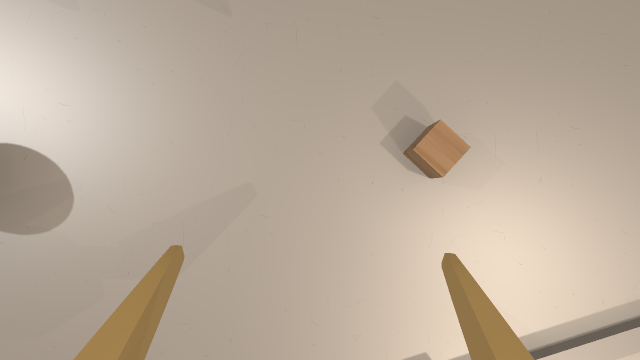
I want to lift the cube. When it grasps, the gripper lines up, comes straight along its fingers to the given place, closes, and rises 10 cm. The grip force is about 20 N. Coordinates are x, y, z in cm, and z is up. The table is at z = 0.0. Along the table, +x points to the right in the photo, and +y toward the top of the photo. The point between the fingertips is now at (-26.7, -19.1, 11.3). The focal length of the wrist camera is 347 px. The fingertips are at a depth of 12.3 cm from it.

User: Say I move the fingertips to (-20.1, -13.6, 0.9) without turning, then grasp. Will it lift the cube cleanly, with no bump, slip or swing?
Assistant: Yes
